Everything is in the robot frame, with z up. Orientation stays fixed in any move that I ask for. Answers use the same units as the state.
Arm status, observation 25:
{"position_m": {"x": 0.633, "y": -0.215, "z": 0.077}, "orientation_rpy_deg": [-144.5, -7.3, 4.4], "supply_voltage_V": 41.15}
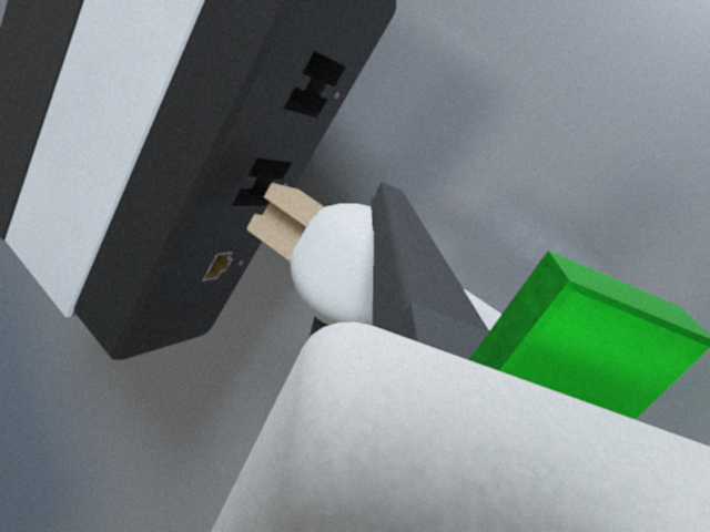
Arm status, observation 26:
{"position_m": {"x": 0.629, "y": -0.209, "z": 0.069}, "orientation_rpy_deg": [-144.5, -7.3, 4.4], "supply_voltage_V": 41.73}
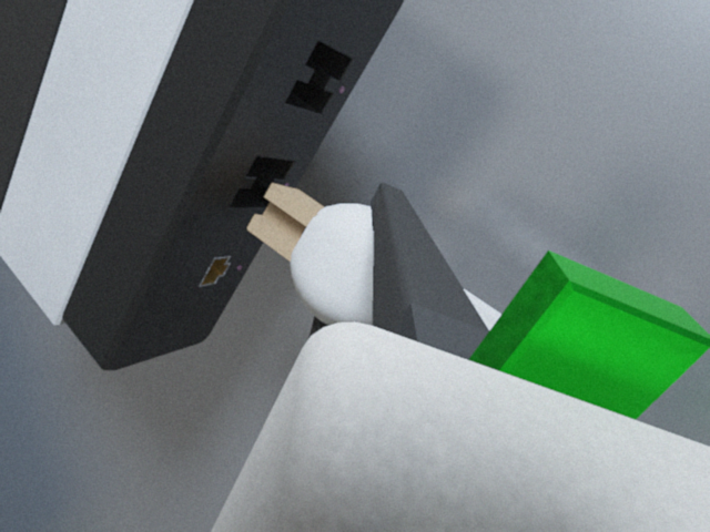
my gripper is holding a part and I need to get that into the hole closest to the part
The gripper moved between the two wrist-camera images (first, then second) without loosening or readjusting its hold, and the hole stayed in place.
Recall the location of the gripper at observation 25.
{"x": 0.633, "y": -0.215, "z": 0.077}
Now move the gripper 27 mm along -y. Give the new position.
{"x": 0.629, "y": -0.236, "z": 0.069}
